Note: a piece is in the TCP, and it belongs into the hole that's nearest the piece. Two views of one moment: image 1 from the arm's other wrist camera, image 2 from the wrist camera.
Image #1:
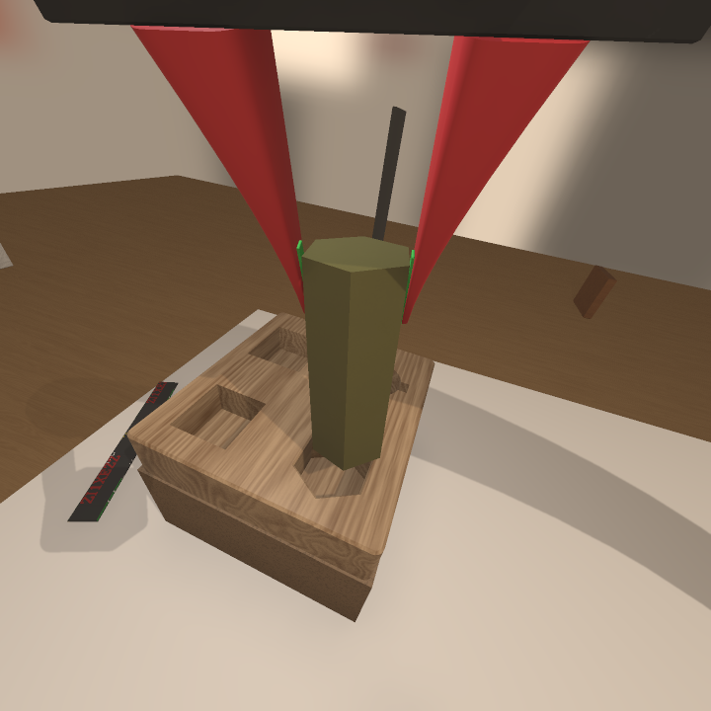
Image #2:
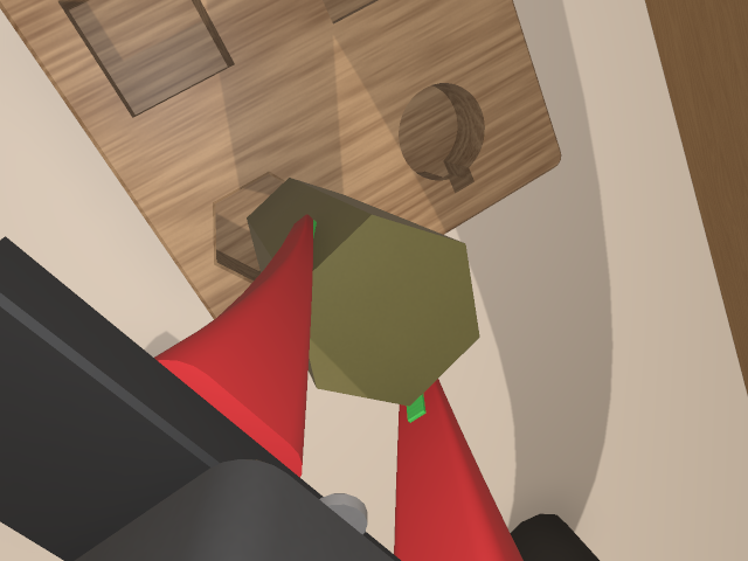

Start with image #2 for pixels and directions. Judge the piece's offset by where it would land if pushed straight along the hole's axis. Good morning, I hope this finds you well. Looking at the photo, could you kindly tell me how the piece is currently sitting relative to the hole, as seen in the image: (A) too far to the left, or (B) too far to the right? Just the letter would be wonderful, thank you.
B
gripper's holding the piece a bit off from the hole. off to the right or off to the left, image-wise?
to the right
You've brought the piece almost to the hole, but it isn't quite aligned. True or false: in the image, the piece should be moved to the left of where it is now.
True
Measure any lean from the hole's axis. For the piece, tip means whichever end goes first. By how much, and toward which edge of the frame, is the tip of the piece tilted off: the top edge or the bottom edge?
4° toward the bottom edge
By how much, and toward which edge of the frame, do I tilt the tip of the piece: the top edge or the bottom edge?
4° toward the top edge
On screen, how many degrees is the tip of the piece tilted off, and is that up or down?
4°, down
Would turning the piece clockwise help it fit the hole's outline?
Yes.
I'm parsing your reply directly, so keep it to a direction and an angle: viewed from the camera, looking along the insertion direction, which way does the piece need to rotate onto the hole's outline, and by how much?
clockwise 14°
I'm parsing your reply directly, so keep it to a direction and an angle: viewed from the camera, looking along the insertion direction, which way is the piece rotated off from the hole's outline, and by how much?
counterclockwise 14°
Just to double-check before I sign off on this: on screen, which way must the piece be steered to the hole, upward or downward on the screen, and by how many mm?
Downward, 1.4 mm
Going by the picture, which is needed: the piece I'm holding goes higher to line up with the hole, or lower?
lower
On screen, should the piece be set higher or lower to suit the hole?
lower
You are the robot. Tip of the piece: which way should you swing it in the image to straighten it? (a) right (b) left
b
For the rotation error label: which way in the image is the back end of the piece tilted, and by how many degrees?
Left, 2°
